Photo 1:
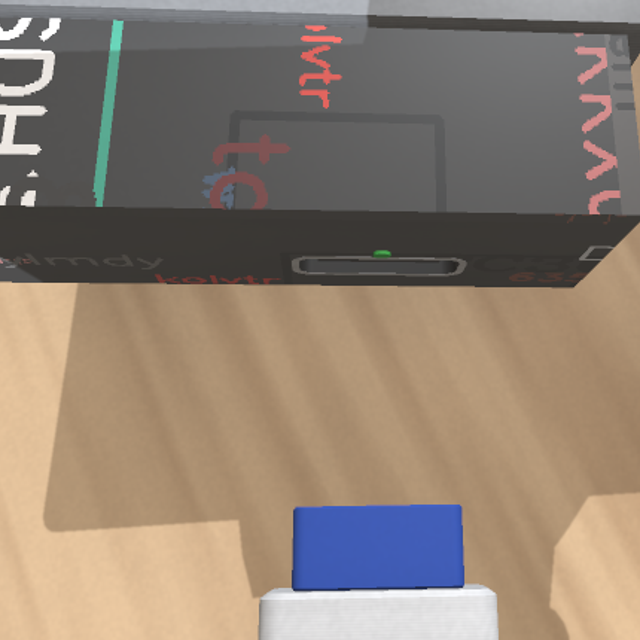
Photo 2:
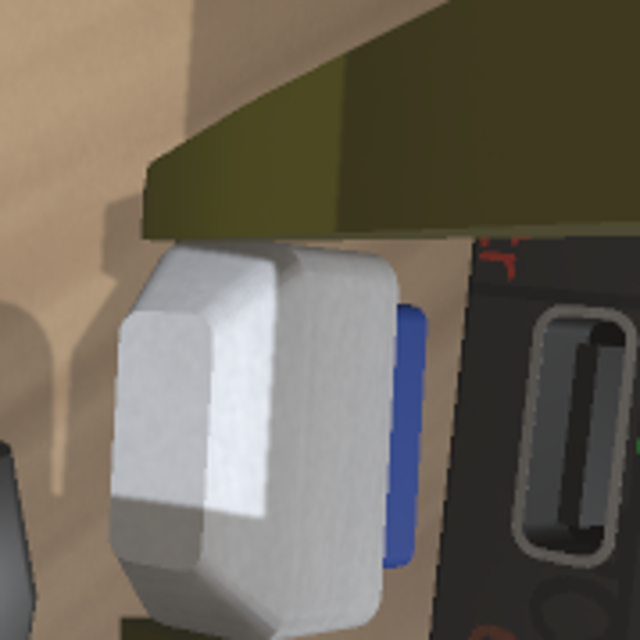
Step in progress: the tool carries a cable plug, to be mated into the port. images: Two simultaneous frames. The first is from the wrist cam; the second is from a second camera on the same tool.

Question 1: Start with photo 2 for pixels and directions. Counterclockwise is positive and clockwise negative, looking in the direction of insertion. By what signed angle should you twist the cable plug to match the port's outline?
-3°
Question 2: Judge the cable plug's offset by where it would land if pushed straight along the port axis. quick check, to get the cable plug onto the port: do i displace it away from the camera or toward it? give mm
toward the camera, 1.6 mm
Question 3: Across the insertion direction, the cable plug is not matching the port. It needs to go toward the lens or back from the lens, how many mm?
Toward the lens, 1.6 mm.
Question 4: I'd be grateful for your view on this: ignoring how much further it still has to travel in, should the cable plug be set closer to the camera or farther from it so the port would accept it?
closer
